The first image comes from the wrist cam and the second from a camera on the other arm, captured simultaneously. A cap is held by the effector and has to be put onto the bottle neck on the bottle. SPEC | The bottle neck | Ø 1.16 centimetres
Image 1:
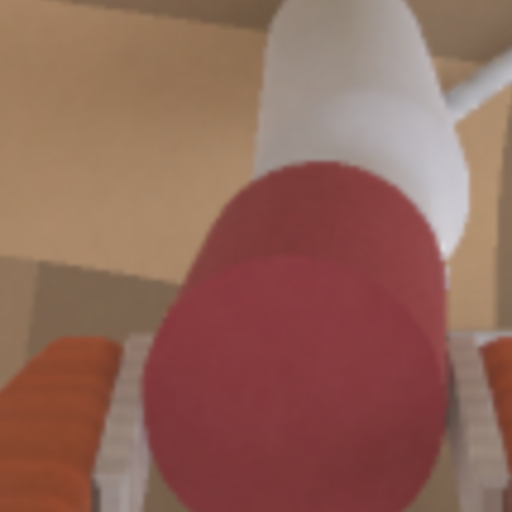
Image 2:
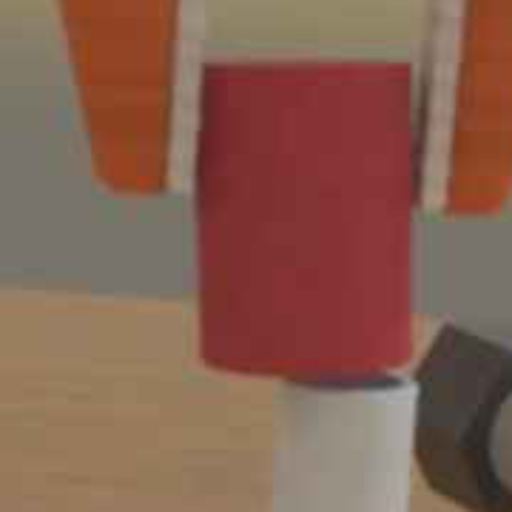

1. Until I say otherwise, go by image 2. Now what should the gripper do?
Swing the cap's rear end 5° to the right, pivoting on its leading end. Shift the cap 3.7 mm to the right. Then slide it straight on.
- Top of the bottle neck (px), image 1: [370, 285]
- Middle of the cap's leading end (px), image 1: [322, 280]
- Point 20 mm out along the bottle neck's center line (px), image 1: [383, 396]
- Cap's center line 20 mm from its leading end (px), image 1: [298, 377]
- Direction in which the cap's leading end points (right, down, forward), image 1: [0.08, -0.07, 0.99]
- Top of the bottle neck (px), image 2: [349, 378]
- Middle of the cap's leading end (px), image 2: [307, 359]
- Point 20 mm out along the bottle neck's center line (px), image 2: [367, 141]
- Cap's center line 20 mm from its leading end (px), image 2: [302, 120]
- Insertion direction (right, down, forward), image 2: [-0.09, 0.96, 0.26]
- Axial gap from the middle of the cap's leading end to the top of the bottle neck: 1.3 mm
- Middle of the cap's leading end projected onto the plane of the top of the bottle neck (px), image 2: [306, 374]
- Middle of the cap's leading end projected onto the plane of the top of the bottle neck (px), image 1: [322, 274]
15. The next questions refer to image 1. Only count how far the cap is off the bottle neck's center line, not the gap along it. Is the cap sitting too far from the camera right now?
No
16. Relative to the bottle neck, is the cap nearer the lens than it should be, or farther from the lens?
Nearer
